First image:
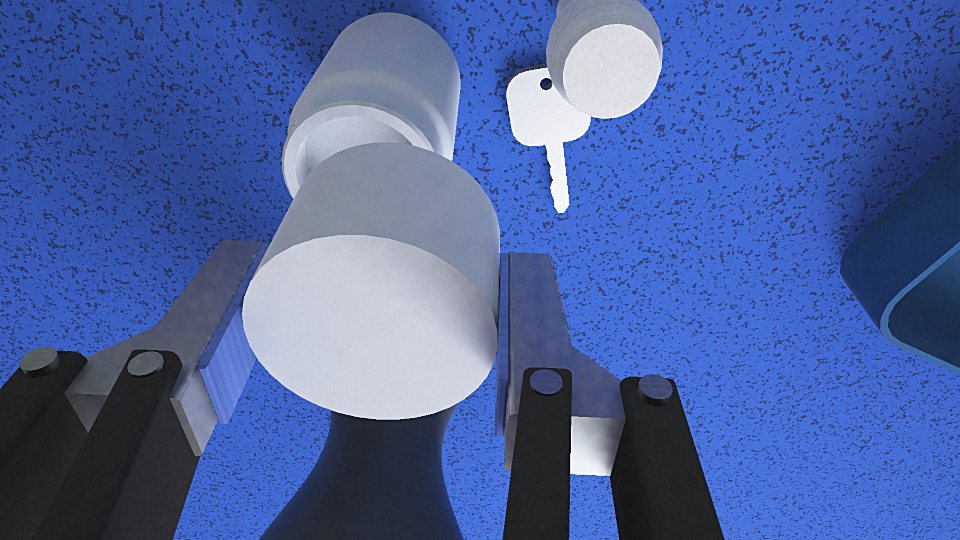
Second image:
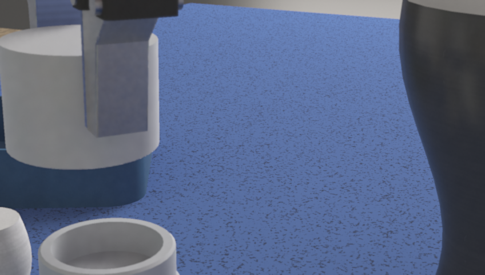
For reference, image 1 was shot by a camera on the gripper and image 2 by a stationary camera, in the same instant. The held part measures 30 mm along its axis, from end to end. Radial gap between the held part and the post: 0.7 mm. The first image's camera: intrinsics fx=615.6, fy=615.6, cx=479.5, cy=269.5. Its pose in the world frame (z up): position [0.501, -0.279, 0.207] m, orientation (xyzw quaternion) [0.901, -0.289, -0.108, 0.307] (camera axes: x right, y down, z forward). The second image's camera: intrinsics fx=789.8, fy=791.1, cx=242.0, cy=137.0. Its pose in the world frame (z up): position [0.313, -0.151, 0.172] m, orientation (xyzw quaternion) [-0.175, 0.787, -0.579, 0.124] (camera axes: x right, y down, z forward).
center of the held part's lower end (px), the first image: (396, 236)
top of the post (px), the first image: (361, 177)
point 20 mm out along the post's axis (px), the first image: (345, 223)
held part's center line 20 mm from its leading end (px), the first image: (380, 299)
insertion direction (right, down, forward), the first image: [0.02, -0.61, 0.79]
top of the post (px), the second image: (107, 243)
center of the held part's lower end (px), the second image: (84, 143)
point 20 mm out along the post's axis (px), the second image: (104, 177)
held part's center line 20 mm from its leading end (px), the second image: (80, 75)
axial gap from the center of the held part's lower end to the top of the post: 26.6 mm
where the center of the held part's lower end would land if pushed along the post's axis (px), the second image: (88, 229)
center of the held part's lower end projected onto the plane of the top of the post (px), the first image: (410, 172)
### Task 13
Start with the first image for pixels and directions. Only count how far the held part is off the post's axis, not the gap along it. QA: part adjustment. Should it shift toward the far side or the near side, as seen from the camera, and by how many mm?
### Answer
Far side, 5.2 mm
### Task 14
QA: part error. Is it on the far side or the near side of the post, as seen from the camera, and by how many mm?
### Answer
Near side, 5.2 mm
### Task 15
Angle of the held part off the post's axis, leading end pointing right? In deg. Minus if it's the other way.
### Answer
+1
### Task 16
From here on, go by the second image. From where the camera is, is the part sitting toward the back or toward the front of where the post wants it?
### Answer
back
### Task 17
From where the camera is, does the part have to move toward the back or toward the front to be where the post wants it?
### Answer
front
